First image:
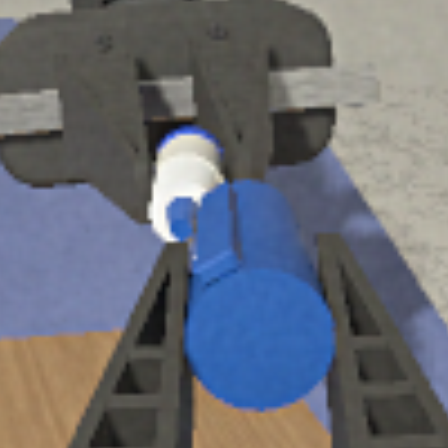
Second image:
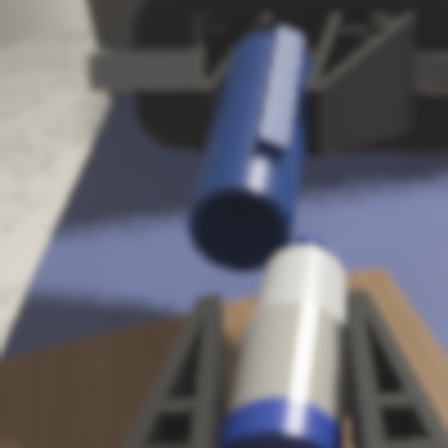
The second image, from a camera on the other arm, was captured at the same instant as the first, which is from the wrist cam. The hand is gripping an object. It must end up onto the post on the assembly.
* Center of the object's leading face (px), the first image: (247, 229)
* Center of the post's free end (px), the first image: (181, 230)
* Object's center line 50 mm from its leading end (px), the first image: (258, 322)
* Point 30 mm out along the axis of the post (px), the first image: (172, 292)
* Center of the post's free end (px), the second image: (309, 245)
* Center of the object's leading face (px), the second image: (239, 232)
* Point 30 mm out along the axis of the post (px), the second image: (320, 157)
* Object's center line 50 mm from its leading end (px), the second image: (266, 86)
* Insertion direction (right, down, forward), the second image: [-0.17, 0.58, -0.80]
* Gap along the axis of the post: 2.9 mm
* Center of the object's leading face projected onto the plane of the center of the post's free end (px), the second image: (237, 241)
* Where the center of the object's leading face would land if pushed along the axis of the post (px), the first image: (246, 224)
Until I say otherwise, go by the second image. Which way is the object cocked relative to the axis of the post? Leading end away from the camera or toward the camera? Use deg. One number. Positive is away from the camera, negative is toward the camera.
4
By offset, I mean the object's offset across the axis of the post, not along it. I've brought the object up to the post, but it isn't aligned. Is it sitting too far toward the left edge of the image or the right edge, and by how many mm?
The left edge, 11.1 mm
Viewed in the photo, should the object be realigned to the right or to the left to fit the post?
Right
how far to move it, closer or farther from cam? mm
closer, 1.8 mm
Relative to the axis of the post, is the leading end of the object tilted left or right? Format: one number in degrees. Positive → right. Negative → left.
1
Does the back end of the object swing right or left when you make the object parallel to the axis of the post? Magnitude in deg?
Right, 1°
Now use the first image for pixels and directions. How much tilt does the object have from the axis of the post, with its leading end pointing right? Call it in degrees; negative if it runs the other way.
0
